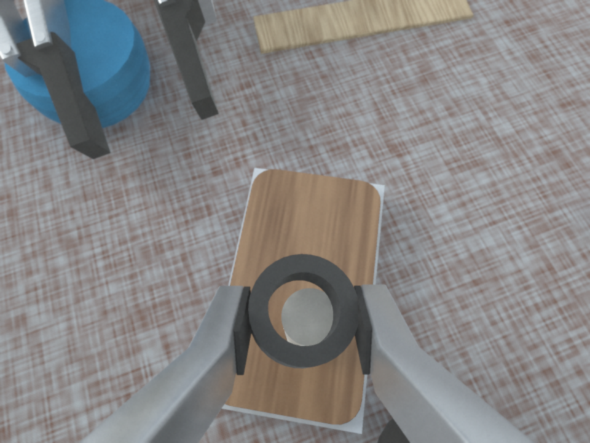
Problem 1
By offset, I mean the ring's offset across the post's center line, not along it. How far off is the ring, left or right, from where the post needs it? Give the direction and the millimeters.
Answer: 2.8 mm left

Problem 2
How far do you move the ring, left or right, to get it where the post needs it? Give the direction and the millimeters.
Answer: 2.8 mm right

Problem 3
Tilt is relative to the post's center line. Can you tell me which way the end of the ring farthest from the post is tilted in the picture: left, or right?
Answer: Right

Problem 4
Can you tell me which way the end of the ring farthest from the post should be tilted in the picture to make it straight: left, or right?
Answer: Left

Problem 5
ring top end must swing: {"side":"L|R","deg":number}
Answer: {"side":"L","deg":7}
